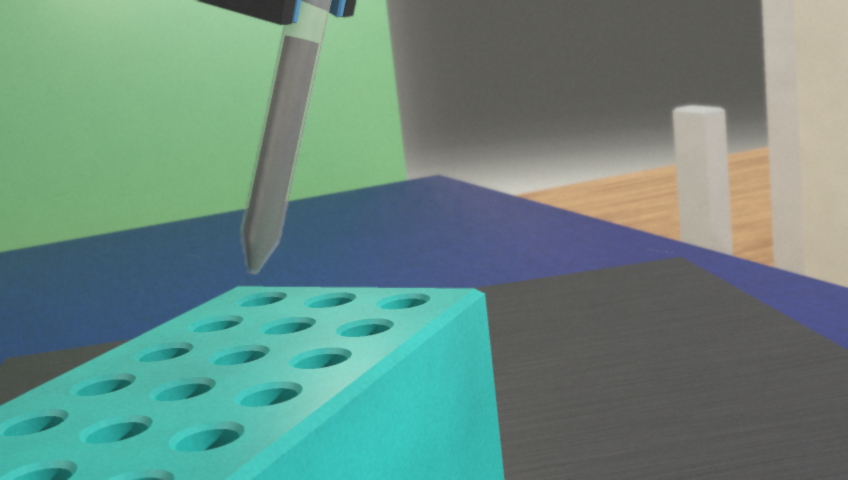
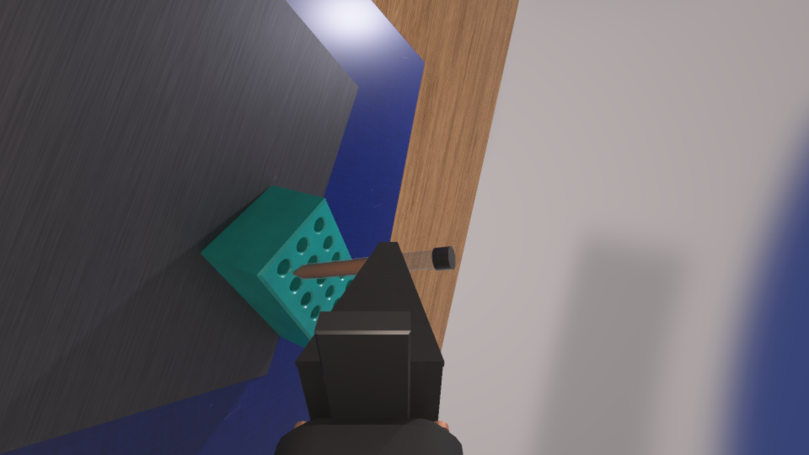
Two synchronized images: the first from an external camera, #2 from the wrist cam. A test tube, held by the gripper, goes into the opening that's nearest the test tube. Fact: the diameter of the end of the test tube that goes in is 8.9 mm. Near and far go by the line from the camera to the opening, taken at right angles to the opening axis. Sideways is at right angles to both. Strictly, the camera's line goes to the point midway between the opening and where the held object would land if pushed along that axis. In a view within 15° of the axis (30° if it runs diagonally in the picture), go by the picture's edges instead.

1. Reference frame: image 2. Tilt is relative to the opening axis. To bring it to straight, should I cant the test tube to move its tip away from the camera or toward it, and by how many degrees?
Tip toward the camera, 8°

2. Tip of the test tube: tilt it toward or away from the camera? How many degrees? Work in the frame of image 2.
Toward, 8°

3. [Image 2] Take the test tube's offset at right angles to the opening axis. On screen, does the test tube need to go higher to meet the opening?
Yes

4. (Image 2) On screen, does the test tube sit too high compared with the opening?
No

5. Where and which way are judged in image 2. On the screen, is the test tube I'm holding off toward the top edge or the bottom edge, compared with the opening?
bottom

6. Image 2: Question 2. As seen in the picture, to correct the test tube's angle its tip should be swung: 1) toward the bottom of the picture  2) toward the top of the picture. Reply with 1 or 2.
2

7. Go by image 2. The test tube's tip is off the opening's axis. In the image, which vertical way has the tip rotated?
Down

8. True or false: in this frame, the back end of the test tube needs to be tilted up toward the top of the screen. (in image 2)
False
